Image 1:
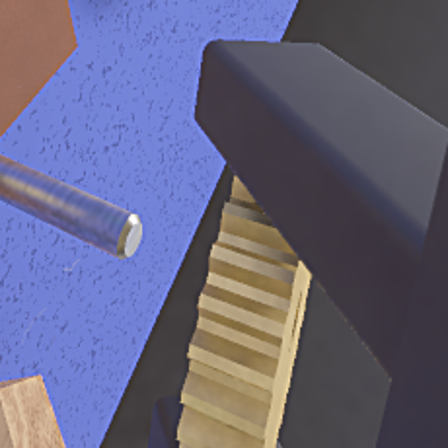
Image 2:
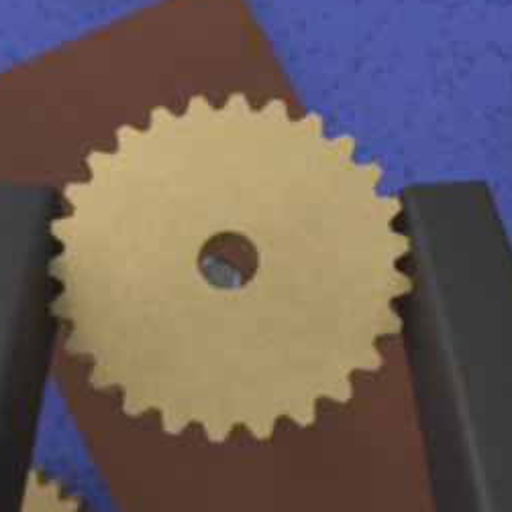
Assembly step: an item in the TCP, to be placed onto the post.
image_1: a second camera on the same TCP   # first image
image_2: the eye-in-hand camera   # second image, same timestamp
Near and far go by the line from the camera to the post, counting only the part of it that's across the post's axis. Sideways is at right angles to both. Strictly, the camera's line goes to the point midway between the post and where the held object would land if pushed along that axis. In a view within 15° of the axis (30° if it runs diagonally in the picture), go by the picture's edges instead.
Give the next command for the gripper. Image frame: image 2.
Swing the item's rear end 9 degrees down in the image, pivoting on its leading end. Shift the item 2 mm left. Then slide it straight on.

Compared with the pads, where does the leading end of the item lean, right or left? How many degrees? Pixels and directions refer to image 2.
Right, 1 degree
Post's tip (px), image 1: (133, 239)
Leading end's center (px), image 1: (227, 296)
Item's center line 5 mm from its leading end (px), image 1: (269, 311)
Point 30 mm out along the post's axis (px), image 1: (383, 355)
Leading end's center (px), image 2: (229, 274)
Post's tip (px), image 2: (216, 278)
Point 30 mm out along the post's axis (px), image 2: (212, 265)
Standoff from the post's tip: 13 mm
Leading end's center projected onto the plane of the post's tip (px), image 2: (229, 279)
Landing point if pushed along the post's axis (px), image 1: (132, 250)
